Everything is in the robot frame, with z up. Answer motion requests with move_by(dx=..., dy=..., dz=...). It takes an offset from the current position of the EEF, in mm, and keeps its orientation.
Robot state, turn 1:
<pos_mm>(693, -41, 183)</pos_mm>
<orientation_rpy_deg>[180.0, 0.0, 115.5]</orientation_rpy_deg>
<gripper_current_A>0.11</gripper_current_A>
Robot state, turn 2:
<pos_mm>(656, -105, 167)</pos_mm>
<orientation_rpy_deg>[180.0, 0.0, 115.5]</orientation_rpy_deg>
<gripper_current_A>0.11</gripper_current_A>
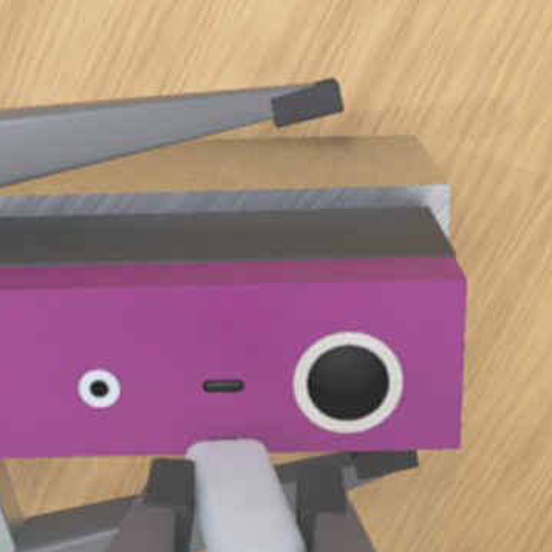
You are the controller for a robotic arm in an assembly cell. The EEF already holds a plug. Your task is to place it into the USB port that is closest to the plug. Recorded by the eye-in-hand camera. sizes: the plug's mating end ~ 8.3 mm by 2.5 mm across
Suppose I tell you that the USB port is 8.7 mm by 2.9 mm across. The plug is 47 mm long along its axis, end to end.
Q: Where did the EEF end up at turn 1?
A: (693, -41, 183)
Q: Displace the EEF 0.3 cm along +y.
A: move_by(dx=0, dy=3, dz=0)
